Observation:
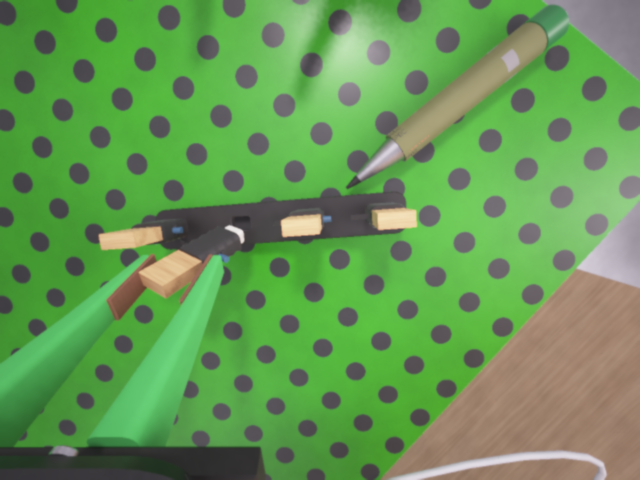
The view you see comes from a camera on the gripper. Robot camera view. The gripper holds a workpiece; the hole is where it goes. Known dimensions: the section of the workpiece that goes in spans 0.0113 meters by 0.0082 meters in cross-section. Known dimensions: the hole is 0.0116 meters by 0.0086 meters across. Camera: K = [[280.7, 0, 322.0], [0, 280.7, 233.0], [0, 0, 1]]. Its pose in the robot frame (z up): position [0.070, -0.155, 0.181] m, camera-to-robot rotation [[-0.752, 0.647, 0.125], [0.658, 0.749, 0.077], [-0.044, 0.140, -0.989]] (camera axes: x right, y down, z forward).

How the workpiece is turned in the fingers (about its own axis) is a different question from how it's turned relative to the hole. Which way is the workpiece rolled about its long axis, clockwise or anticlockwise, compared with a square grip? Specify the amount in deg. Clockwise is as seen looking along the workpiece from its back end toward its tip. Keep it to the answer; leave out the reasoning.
4 degrees clockwise
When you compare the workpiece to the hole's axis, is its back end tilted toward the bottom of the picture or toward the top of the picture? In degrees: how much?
9 degrees down
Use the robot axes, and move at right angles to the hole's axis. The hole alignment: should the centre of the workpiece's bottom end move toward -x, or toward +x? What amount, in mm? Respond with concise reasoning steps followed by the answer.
Move toward the bottom of the picture ≈ -4.8 mm, along [0.37, 0.93, 0.00]
Move further from the camera ≈ -1.0 mm, along [0.93, -0.37, 0.00]
x: -4.8 × 0.37 + -1.0 × 0.93 = -2.7 mm
So: 2.7 mm -x
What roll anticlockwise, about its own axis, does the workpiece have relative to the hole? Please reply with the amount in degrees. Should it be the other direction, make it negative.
-15
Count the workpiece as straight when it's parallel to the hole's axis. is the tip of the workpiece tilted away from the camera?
no
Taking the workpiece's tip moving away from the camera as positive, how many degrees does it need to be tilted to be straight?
32°
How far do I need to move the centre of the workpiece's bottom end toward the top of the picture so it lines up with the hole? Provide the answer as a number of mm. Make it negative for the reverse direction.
+4.8
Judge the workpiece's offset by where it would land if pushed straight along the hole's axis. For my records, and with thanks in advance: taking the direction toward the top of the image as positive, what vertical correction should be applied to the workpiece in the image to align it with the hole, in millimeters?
+4.8 mm
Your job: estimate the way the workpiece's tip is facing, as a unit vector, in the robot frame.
[-0.55, 0.05, -0.83]
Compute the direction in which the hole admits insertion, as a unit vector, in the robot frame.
[0.00, 0.00, -1.00]
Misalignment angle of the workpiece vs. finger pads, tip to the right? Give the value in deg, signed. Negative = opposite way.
+29
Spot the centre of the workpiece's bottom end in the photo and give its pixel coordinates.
(236, 233)
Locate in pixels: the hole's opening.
(240, 223)
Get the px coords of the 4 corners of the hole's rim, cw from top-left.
(230, 217), (249, 215), (250, 229), (232, 231)
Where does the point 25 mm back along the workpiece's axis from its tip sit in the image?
(201, 255)
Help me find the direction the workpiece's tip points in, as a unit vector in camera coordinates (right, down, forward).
[0.48, -0.44, 0.76]
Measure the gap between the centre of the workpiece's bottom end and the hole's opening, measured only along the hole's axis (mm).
10.0
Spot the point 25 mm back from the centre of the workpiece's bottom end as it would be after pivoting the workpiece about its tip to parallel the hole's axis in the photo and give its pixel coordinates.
(218, 240)
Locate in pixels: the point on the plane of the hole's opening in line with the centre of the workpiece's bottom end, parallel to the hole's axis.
(242, 231)
